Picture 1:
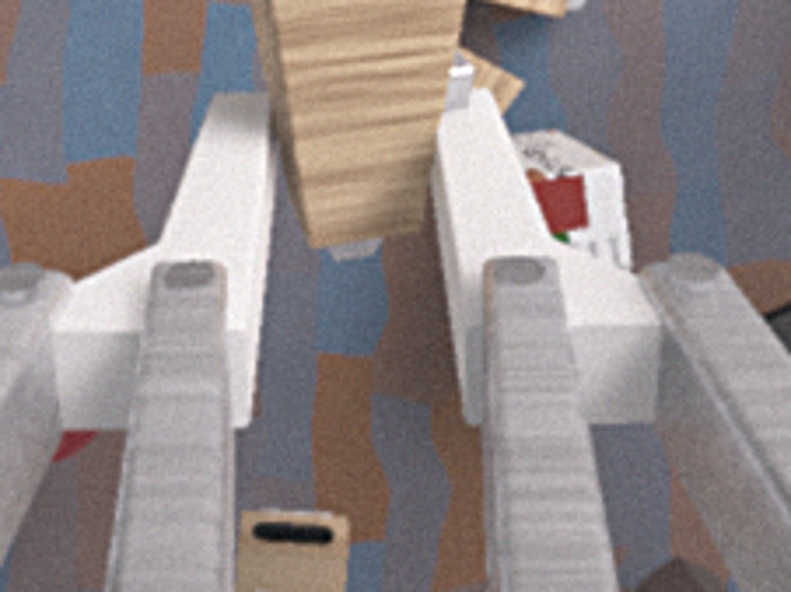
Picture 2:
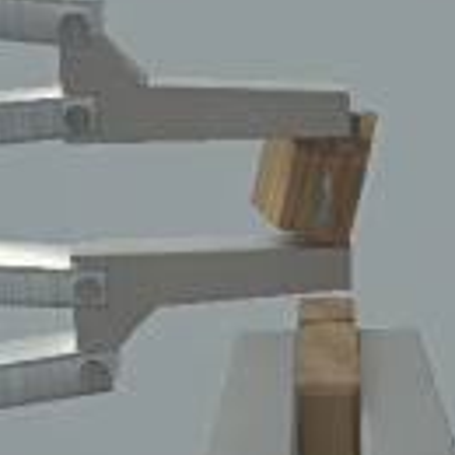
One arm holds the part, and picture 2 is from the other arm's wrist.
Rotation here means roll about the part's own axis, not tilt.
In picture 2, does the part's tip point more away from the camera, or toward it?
toward
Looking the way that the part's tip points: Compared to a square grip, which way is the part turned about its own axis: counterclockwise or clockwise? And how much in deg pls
counterclockwise, 15 deg
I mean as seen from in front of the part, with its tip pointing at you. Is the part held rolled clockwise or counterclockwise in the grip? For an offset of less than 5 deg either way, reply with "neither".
clockwise
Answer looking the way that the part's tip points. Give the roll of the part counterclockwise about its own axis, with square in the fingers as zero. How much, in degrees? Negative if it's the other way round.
15
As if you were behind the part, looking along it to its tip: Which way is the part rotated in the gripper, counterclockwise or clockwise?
counterclockwise
